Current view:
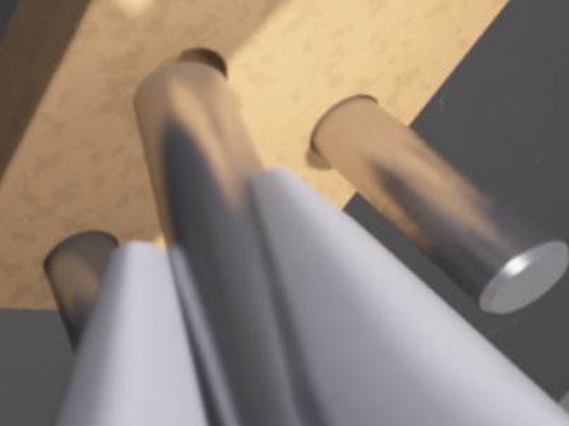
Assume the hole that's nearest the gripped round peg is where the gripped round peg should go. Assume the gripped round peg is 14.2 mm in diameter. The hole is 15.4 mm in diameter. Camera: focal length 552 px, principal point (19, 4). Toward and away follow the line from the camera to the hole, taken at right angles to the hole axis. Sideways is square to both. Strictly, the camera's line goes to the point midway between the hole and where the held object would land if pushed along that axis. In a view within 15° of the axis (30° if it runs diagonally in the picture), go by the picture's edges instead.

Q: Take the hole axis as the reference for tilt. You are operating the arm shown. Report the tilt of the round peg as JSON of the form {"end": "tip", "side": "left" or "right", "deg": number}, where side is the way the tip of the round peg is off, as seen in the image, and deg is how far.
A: {"end": "tip", "side": "right", "deg": 15.9}

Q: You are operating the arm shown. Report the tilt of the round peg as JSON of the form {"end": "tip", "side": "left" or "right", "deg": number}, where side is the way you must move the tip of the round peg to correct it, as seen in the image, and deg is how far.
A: {"end": "tip", "side": "left", "deg": 15.9}

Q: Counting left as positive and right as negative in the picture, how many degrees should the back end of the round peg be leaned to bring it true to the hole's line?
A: -15.9°

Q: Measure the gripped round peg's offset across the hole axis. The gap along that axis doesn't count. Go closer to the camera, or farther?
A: Farther.

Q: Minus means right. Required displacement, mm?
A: -1.4 mm
